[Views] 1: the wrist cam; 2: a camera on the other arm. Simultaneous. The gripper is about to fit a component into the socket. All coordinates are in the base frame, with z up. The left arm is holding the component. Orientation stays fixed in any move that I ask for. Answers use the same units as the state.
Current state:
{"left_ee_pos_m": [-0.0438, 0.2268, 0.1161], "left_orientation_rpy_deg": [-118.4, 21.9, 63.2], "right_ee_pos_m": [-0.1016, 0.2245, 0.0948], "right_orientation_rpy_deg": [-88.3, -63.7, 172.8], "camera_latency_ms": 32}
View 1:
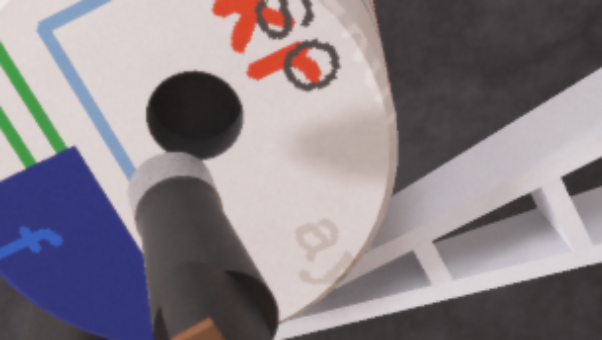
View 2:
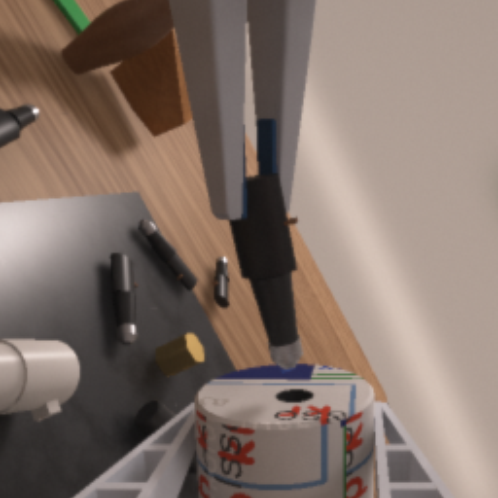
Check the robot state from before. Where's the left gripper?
[-0.0438, 0.2268, 0.1161]
